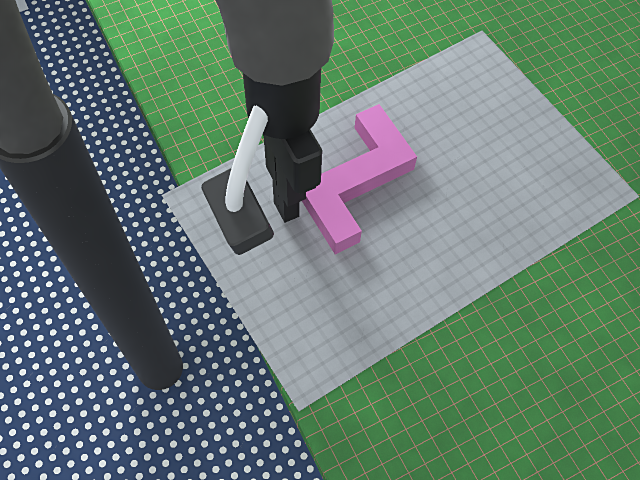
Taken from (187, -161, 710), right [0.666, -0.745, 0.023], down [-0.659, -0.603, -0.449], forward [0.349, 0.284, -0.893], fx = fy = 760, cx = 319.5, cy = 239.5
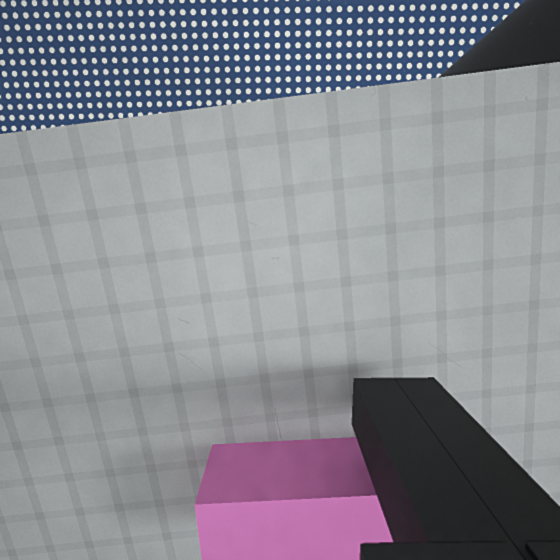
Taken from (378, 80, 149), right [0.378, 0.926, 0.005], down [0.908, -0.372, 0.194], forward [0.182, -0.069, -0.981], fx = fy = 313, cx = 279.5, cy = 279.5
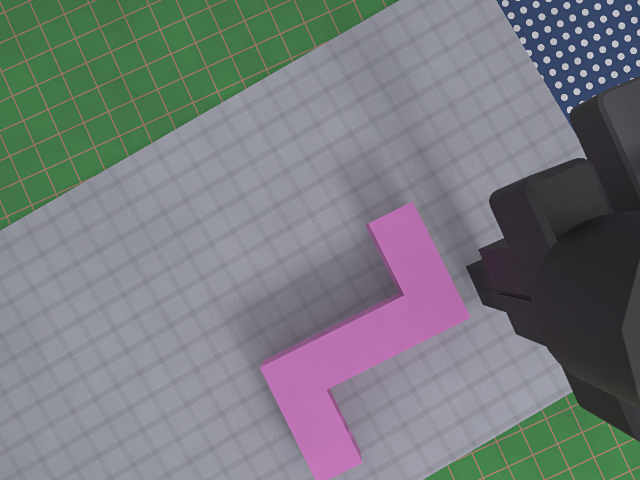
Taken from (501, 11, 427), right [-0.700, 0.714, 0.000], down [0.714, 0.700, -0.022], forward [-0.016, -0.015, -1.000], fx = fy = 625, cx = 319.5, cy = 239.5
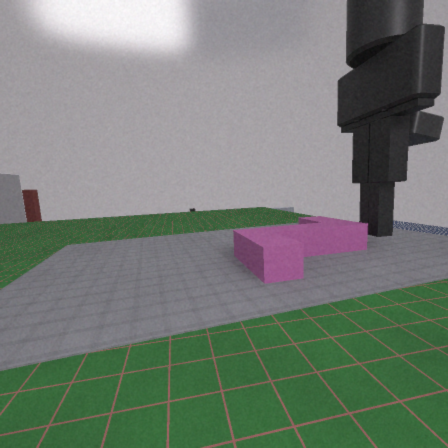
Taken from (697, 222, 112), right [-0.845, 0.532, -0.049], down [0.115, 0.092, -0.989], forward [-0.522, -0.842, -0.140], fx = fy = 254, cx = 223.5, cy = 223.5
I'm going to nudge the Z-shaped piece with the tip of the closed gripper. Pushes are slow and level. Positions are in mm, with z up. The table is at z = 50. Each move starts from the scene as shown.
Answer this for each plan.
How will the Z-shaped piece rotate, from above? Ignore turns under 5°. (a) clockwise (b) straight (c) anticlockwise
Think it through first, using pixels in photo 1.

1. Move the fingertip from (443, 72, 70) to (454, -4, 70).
Center of mass: (357, 176)
Path: (300, 217) to (369, 258)
Looking along the push, its line passes 74 mm right of the center of mass.
Pushing on the right turns it counterclockwise.
Answer: c

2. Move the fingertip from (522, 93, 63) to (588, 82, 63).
Center of mass: (357, 176)
Path: (338, 157) to (388, 124)
Looking along the push, its line passes 29 mm left of the center of mass.
Pushing on the left turns it clockwise.
Answer: a

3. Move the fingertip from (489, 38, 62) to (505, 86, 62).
Center of mass: (357, 176)
Path: (358, 211) to (332, 172)
Looking along the push, its line passes 19 mm left of the center of mass.
Pushing on the left turns it clockwise.
Answer: a

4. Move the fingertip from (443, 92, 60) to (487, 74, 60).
Center of mass: (357, 176)
Path: (286, 209) to (329, 191)
Looking along the push, its line passes 3 mm right of the center of mass.
That leaves almost no lever to turn it.
Answer: b

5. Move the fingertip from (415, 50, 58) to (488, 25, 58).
Center of mass: (357, 176)
Path: (298, 256) to (368, 222)
Looking along the push, its line passes 47 mm right of the center of mass.
Pushing on the right turns it counterclockwise.
Answer: c
